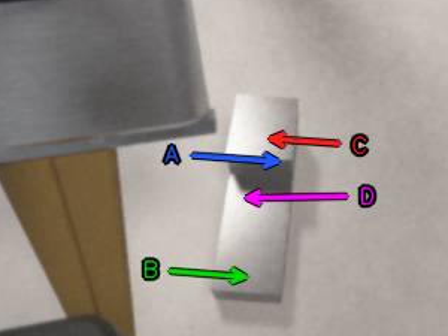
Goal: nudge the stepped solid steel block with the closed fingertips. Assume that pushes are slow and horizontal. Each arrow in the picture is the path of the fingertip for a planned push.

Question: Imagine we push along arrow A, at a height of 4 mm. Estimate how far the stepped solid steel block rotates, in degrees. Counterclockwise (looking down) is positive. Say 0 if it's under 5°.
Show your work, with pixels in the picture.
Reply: The push goes from [193, 155] to [276, 161].
In the picture, it goes mostly right.
The center of mass is at [261, 181]. Projected to the push's height, it's at [262, 189].
The push's line passes above the center of mass.
Pushing right, above the center of mass, turns it clockwise.
Answer: -24
